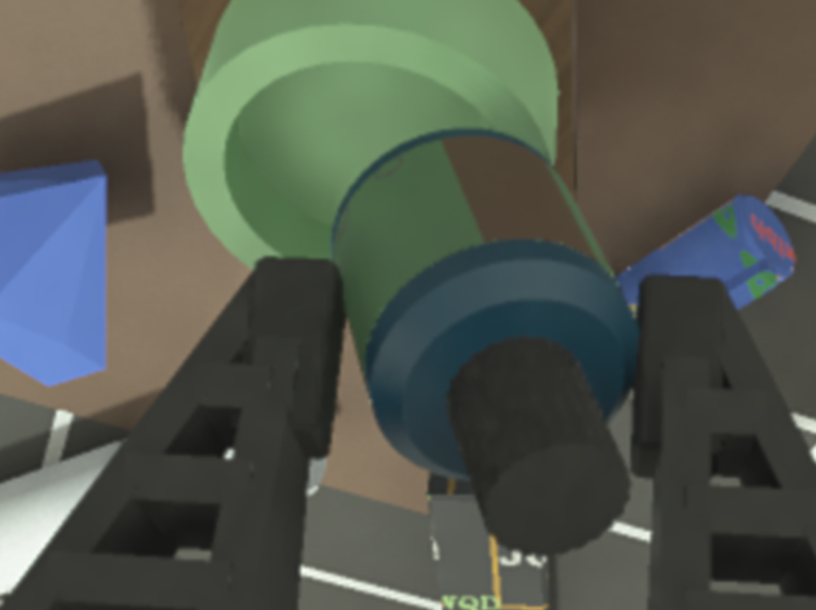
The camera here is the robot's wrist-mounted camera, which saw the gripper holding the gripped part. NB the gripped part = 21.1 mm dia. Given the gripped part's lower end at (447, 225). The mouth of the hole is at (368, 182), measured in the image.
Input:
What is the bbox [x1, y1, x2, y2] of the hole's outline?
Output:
[223, 62, 512, 285]

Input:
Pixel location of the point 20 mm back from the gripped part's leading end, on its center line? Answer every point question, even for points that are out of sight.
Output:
(503, 364)

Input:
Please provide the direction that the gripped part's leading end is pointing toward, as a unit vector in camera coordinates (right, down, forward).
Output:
[-0.24, -0.62, 0.75]

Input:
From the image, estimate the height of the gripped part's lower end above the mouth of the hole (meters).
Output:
0.0045

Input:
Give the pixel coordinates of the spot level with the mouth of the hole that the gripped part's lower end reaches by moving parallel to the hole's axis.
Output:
(451, 191)

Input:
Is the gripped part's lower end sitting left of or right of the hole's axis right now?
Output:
right

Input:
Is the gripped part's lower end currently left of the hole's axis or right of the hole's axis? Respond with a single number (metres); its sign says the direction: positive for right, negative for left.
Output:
+0.0074

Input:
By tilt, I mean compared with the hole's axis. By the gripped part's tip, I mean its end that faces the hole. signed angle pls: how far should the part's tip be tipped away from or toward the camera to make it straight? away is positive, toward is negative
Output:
-11.6°

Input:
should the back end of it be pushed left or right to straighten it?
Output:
left

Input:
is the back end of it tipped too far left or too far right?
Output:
right
